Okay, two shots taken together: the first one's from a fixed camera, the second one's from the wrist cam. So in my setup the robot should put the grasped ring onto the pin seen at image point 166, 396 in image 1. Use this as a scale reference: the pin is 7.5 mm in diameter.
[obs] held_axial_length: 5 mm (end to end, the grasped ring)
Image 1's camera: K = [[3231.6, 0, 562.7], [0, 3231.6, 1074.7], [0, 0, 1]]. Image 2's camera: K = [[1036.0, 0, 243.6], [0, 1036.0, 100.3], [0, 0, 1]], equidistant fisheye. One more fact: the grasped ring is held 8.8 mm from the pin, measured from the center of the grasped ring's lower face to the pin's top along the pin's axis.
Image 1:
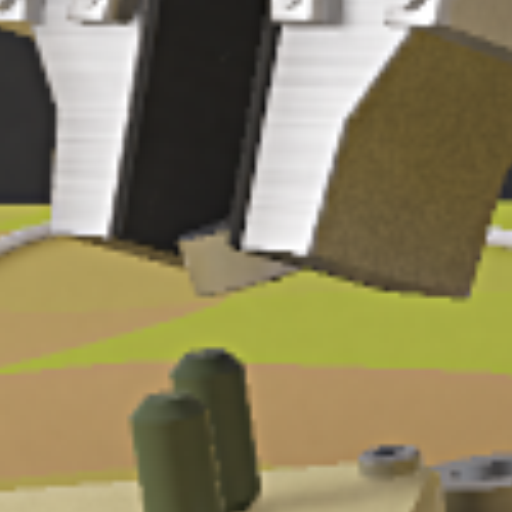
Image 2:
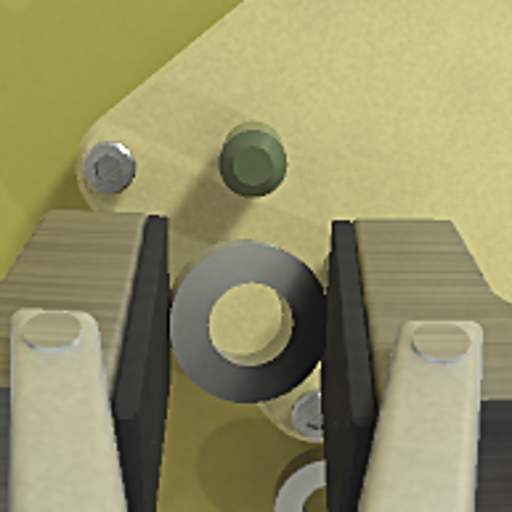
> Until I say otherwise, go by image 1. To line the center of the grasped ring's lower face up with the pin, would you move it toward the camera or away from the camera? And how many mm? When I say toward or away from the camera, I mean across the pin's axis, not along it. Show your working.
Leading end at (274, 272), pin at (166, 396)
Gap along the axis ≈ 8.8 mm
Pushed straight on, it lands at (286, 364)
Its miss has a component of 16.8 px away from the camera
Scale that way ≈ 2.08 px/mm
Offset = 16.8 / 2.08 = 8.1 mm
Answer: Toward, 8.1 mm

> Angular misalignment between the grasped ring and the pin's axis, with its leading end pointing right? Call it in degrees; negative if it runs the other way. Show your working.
Leading end at (274, 272)
10 mm back along its center line: (241, 167)
If it were straight, that would be at (260, 164)
The difference has a component of 18.8 px left
At about 10.68 px/mm, that's 18.8 / 10.68 = 1.8 mm
Its rear end leans asin(1.8 / 10) = 10° that way, so its leading end points right
Answer: 10

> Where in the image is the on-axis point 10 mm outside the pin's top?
(149, 288)

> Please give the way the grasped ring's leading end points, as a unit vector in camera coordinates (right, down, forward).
[0.28, 0.90, 0.34]

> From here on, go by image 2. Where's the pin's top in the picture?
(253, 165)

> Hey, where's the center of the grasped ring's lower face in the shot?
(242, 315)

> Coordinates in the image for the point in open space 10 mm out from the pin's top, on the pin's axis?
(252, 178)

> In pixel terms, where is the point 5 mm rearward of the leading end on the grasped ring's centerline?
(250, 324)

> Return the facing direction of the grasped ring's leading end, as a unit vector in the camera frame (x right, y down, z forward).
[-0.16, 0.04, 0.99]

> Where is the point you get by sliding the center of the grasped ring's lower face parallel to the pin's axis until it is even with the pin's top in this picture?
(243, 294)
